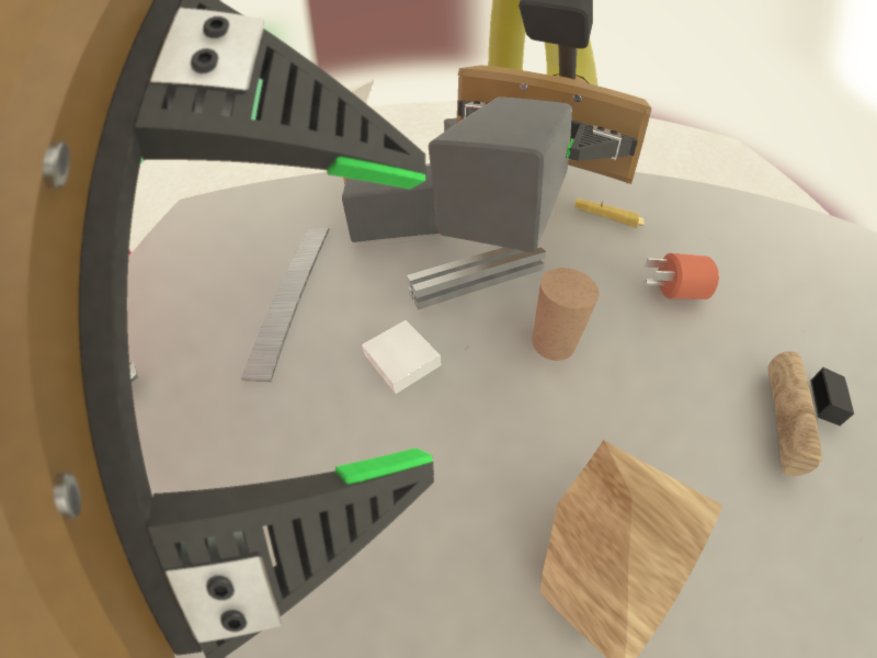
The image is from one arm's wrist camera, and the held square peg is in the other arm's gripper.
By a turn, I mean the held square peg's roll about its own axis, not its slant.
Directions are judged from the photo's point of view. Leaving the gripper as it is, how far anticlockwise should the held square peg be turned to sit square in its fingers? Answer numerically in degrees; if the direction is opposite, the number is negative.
-6

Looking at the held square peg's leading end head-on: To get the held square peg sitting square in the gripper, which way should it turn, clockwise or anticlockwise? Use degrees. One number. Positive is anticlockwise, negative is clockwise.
-6

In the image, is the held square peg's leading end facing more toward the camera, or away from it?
Toward

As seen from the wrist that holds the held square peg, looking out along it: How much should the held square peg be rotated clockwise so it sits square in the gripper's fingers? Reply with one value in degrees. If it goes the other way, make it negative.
-6

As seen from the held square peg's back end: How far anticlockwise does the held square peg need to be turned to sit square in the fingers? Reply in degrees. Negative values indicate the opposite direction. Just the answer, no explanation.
6
